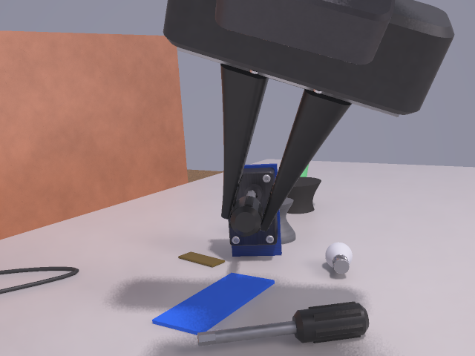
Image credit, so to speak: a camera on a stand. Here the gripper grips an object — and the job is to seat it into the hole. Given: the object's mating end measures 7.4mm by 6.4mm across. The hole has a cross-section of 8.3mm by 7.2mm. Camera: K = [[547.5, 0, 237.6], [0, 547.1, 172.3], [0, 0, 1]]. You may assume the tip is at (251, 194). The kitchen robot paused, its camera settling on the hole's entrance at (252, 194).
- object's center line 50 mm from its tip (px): (248, 206)
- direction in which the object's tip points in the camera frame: [0.06, -0.13, 0.99]

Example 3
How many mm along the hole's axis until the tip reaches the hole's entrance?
Hard to tell from nearly end-on: about 0 to 22 mm. A side view would settle it.
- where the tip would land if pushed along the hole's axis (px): (252, 191)
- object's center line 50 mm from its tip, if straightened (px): (244, 210)

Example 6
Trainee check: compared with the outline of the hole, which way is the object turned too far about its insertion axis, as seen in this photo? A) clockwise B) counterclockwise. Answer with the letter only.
A

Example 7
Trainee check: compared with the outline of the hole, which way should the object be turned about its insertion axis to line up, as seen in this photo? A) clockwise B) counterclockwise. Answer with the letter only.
B

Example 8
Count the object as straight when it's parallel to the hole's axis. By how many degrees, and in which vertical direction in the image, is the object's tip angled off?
3° down

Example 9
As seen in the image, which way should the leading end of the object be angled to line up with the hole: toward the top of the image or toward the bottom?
top

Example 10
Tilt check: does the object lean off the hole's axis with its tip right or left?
left

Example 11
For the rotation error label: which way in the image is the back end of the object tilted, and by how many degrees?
Right, 4°
